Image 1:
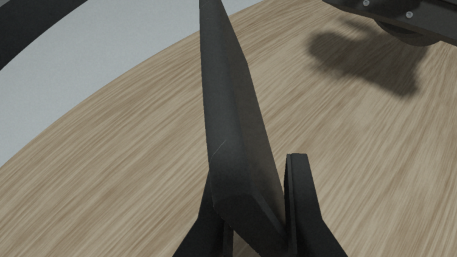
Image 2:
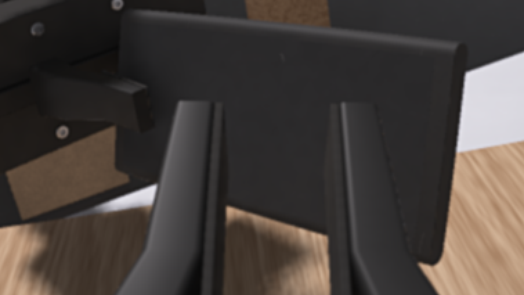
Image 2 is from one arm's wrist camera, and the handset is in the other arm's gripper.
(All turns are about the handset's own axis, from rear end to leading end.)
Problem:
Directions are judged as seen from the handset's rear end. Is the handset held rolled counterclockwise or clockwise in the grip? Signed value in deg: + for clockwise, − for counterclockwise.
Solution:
-18

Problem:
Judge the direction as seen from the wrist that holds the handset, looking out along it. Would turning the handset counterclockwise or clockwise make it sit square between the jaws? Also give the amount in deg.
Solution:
clockwise, 18 deg

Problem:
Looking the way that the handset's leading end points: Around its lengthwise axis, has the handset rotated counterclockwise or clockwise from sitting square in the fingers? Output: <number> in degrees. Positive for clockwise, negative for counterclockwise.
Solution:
-18
